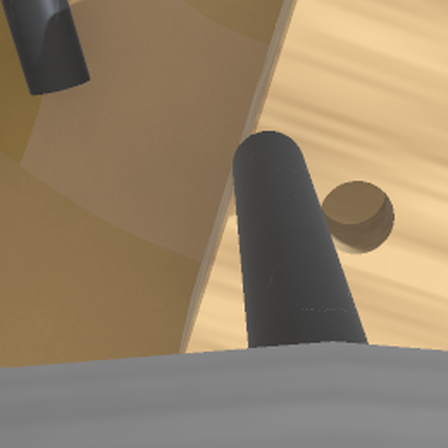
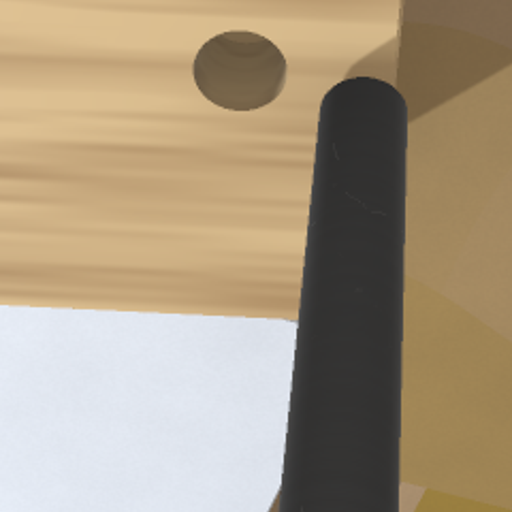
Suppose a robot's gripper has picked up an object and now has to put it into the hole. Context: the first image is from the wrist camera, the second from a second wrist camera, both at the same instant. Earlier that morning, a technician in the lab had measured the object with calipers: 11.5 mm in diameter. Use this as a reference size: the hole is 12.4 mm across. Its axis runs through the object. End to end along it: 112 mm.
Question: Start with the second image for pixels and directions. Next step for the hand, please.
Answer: Swing the object's tail end 3° to the right, pivoting on its leading end. Shift the object 16.2 mm to the left and 4.5 mm nearer to the camera. Then slide it straight in.
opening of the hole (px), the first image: (356, 218)
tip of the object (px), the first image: (268, 167)
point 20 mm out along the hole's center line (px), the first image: (364, 255)
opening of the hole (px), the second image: (240, 71)
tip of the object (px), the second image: (363, 113)
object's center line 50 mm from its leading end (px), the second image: (346, 390)
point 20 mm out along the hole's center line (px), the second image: (232, 160)
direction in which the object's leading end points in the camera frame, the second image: [0.11, -0.63, 0.77]
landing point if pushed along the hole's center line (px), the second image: (363, 103)
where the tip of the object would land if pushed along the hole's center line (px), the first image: (268, 163)
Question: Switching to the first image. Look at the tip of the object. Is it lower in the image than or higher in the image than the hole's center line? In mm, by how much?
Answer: higher, 9.2 mm
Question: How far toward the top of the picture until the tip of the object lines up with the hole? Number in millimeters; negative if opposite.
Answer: -9.2
